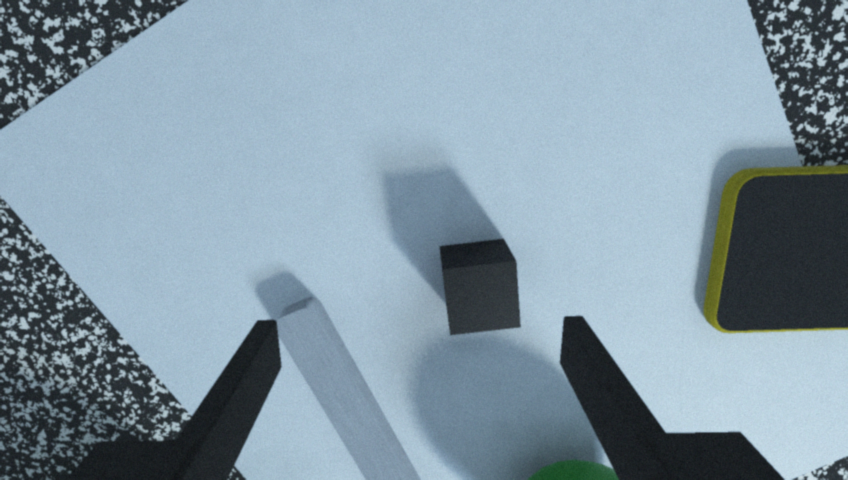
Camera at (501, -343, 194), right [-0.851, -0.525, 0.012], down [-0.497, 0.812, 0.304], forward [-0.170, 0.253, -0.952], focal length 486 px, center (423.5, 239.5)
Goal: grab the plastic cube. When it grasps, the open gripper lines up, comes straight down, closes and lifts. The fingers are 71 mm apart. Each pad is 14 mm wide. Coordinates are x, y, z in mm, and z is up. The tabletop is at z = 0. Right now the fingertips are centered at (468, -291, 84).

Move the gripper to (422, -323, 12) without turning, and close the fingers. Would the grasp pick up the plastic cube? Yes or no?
No

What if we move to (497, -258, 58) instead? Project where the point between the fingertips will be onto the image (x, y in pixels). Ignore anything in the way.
(285, 336)

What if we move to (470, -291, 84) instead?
(413, 336)

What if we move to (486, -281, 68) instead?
(348, 309)

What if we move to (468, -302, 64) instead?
(440, 275)

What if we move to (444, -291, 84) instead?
(500, 384)
